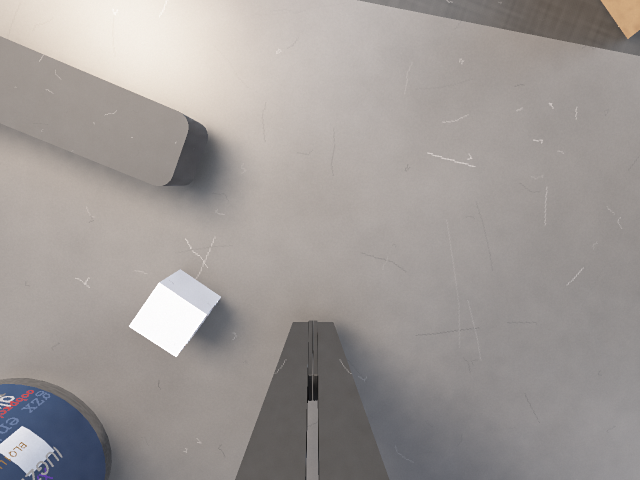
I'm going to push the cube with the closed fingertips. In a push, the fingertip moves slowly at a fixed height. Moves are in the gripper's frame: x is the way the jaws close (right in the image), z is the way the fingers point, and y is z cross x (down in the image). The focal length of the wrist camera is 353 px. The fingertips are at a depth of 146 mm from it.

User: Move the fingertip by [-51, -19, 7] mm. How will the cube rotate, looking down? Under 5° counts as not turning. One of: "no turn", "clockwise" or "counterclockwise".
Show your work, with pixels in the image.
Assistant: The push goes from [313, 332] to [187, 283].
In the image, it goes mostly left.
The center of mass is at [178, 310]. Projected to the push's height, it's at [182, 307].
The push's line passes above the center of mass.
Pushing left, above the center of mass, turns it counterclockwise.
Answer: counterclockwise
